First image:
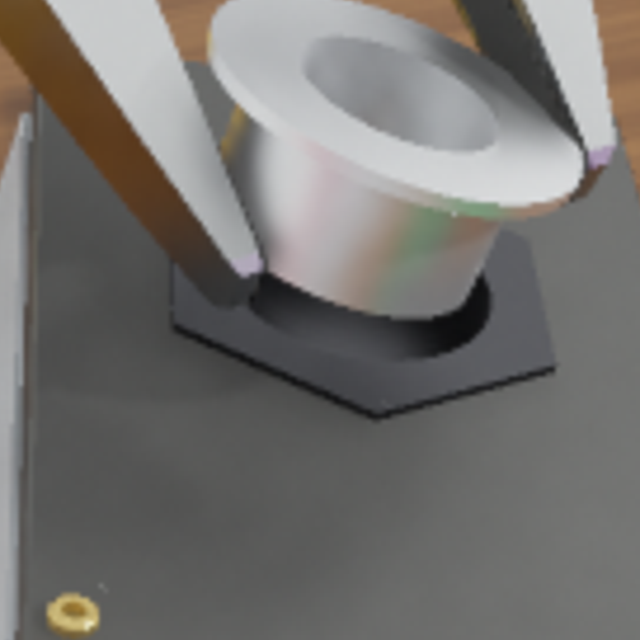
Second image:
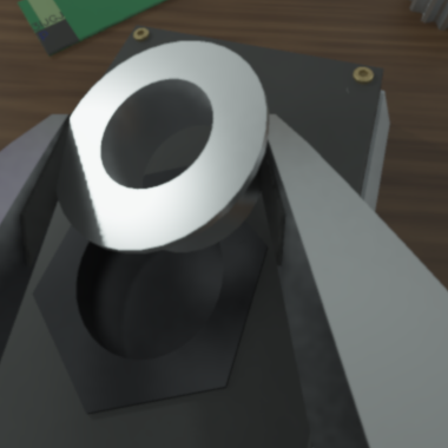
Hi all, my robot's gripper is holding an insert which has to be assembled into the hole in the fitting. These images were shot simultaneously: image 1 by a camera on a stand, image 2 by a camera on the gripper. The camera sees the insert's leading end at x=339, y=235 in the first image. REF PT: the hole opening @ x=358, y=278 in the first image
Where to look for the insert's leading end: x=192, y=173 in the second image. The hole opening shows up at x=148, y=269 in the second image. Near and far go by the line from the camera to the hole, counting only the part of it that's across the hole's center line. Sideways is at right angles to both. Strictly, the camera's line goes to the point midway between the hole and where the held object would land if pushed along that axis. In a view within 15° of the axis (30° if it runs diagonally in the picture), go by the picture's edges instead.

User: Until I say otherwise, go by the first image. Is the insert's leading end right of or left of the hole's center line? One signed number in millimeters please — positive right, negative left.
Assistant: -4

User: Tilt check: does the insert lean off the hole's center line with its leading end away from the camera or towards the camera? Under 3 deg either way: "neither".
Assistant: Towards

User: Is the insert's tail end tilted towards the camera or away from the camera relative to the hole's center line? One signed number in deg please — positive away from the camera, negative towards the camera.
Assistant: +7

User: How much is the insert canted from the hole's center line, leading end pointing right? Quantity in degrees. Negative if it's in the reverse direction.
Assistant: -10

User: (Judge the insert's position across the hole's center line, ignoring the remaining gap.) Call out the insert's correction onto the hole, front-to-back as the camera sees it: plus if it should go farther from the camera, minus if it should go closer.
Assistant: +20 mm

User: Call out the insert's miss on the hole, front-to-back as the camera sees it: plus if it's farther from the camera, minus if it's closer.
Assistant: -20 mm
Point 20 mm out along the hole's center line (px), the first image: x=387, y=153
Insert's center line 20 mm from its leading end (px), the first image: x=398, y=96
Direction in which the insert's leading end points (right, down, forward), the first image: [-0.34, 0.73, 0.58]
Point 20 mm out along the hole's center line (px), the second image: x=125, y=239
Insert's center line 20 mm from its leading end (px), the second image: x=155, y=131
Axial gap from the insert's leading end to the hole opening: 19 mm
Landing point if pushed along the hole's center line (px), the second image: x=205, y=207
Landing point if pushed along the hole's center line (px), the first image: x=312, y=356
